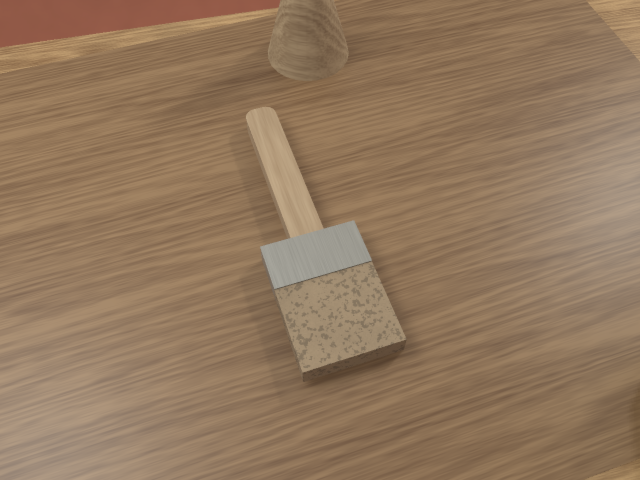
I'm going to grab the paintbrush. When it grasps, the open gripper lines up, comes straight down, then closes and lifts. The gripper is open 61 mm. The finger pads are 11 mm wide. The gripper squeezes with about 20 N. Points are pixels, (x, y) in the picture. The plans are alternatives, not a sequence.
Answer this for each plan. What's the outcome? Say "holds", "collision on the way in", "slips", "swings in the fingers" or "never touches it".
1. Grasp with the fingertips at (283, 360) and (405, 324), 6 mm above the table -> holds
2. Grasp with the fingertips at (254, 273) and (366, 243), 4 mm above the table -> holds
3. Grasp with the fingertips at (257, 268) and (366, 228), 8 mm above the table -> holds
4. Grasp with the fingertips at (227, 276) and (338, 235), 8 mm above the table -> collision on the way in
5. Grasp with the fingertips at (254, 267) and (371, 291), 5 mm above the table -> collision on the way in
